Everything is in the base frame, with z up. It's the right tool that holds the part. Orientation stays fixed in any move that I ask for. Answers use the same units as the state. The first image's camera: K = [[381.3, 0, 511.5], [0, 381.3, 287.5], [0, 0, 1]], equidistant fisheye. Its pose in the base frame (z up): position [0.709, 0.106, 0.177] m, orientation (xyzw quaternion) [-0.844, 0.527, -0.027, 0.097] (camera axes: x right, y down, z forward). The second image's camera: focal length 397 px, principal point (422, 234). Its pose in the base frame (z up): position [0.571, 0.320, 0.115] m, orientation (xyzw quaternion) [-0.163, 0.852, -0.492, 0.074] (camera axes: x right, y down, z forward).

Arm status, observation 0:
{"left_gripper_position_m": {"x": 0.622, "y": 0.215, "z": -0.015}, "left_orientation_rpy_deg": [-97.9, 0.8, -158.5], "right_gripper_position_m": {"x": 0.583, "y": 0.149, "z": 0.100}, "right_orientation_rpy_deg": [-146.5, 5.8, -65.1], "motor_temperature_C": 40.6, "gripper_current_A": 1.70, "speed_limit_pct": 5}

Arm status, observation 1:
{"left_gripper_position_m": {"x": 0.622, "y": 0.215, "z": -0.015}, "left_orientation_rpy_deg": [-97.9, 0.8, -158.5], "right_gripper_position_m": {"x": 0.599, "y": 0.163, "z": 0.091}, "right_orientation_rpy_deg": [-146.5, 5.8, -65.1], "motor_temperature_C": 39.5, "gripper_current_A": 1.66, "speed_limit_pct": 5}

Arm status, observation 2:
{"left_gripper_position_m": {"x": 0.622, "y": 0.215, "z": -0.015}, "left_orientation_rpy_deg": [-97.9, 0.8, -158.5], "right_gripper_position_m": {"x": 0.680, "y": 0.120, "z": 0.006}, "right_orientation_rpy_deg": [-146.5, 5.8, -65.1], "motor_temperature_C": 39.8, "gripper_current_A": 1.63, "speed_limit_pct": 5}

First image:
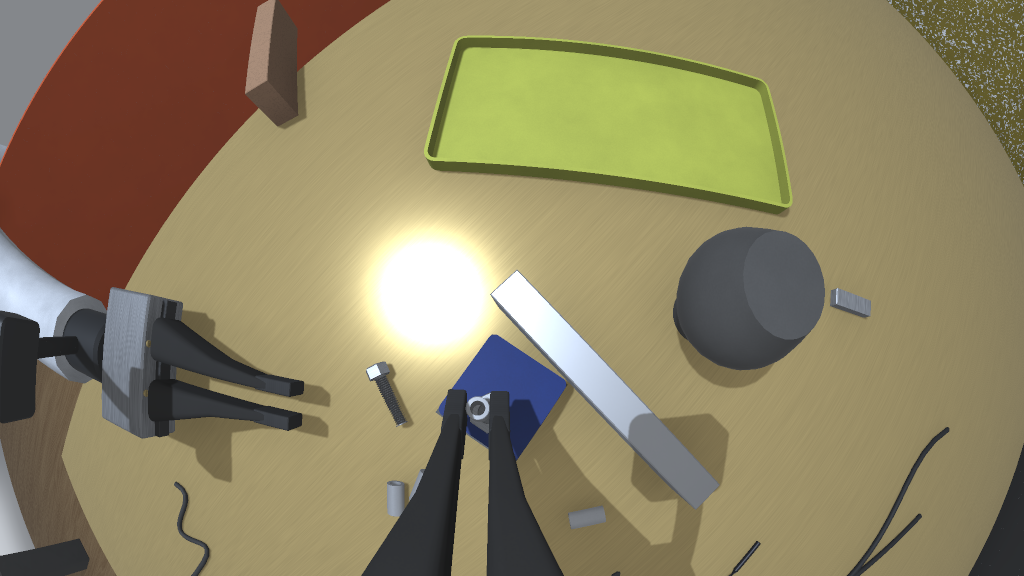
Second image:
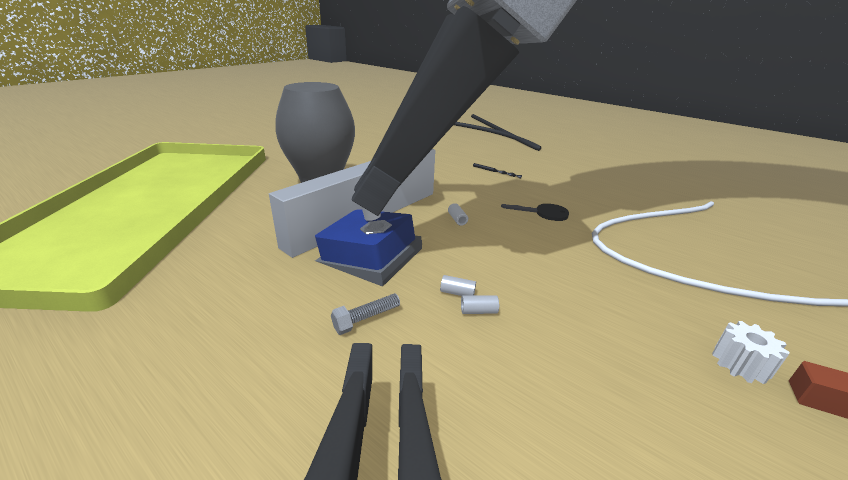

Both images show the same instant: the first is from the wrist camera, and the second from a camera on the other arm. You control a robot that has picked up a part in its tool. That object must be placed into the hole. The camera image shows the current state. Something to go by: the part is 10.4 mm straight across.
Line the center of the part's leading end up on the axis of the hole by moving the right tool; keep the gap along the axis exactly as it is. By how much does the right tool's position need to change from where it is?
{"x": 0.002, "y": -0.004, "z": 0.000}
